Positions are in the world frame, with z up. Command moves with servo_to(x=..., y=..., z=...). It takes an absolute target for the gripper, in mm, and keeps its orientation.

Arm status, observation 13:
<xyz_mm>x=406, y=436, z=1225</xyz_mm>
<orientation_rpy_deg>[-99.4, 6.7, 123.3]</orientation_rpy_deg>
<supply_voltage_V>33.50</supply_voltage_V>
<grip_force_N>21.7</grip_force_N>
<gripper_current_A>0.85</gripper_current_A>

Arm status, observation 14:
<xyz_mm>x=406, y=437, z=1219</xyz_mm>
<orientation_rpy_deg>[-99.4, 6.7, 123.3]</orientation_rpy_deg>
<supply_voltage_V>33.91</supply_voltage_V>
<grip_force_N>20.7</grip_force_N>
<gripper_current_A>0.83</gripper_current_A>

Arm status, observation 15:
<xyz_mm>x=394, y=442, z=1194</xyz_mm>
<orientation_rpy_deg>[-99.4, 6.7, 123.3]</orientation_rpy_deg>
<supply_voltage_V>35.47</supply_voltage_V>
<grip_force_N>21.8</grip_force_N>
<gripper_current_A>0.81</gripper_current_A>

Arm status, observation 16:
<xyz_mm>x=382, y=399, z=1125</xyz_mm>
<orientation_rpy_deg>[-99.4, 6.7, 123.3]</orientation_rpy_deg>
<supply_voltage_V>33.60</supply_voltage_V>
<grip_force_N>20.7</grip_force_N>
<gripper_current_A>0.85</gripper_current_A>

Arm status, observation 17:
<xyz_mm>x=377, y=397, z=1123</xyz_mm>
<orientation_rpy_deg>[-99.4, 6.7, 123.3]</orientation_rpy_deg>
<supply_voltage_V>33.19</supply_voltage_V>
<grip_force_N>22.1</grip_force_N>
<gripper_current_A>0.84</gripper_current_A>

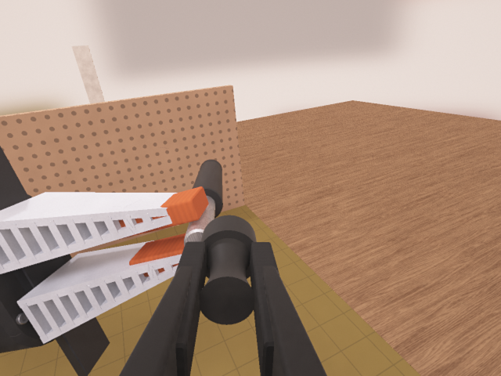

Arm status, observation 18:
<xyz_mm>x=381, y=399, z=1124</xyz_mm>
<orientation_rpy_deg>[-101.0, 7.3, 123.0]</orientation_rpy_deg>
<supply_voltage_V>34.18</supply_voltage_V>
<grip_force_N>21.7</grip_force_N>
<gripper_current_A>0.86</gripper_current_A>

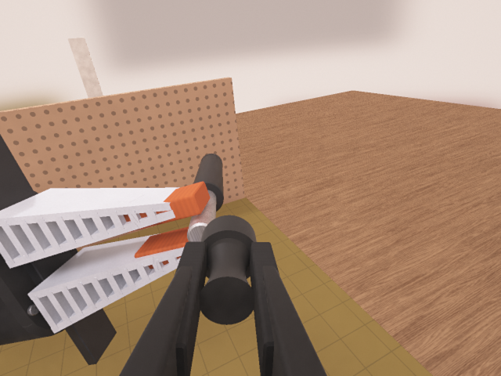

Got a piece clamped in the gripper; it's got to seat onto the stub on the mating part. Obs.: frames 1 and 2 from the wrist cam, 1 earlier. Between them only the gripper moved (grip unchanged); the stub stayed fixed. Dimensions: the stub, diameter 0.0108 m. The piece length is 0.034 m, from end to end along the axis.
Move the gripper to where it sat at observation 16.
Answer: servo_to(x=382, y=399, z=1125)
